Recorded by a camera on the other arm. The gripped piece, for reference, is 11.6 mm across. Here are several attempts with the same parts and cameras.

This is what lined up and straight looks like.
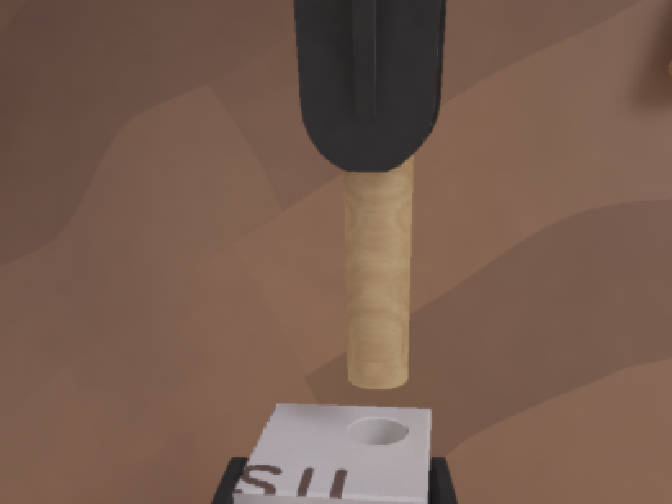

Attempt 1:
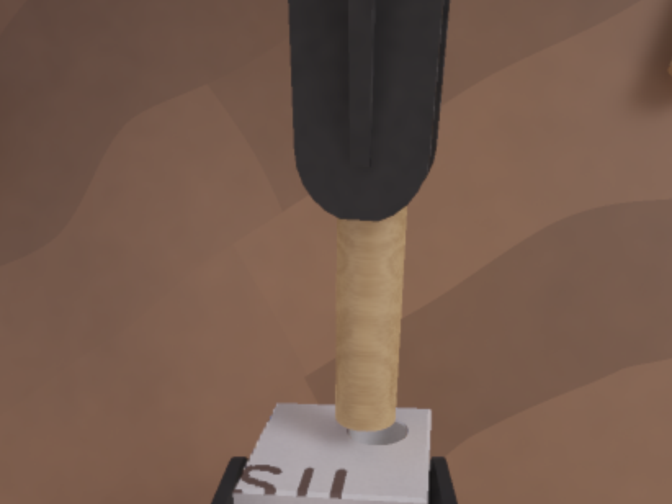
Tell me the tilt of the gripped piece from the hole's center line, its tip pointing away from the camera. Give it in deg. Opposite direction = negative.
0
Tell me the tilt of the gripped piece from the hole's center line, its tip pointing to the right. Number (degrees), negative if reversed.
-2
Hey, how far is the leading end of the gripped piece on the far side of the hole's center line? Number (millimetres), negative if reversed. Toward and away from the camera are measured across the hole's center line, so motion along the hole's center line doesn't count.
-4

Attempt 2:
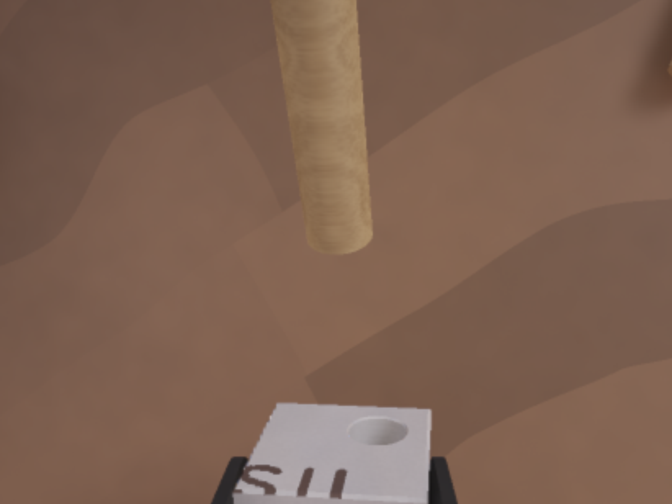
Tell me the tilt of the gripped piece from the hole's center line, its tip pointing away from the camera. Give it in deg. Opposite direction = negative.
+19
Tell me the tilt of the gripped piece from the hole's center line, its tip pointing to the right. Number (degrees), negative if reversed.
+4
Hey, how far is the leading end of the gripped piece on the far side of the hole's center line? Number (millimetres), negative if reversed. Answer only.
+1

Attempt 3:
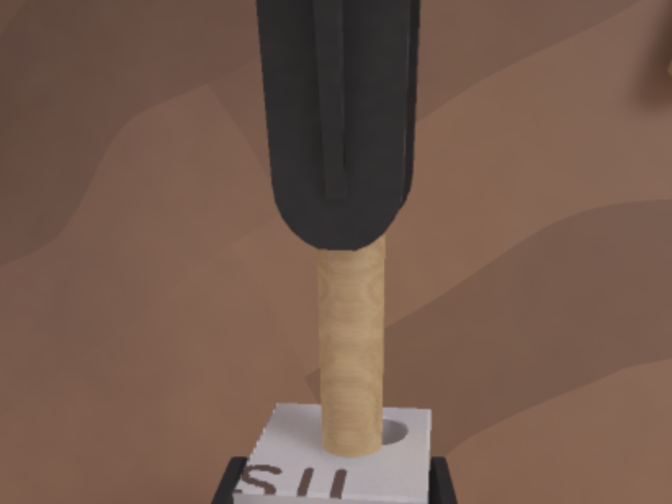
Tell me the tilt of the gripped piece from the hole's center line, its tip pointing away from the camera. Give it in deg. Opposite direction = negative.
-4
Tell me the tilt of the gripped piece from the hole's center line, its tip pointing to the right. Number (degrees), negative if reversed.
-1
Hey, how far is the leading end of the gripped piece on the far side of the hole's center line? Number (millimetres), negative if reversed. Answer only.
-7

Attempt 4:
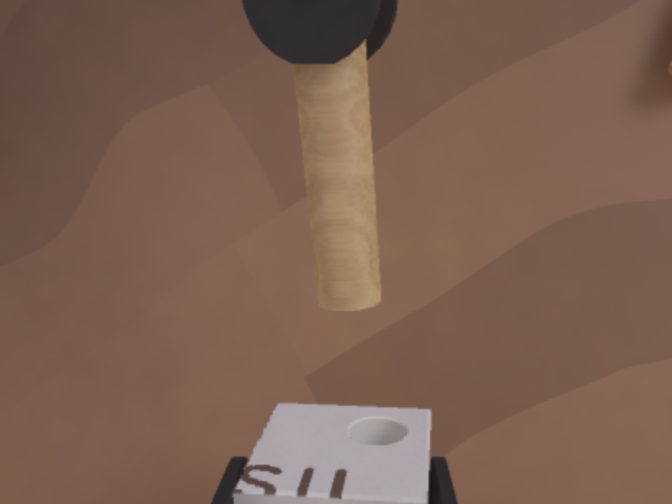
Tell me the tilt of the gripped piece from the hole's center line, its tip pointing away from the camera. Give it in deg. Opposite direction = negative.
0
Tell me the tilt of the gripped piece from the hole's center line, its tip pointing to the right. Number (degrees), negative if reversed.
+4
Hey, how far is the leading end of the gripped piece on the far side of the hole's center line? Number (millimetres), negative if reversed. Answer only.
+1
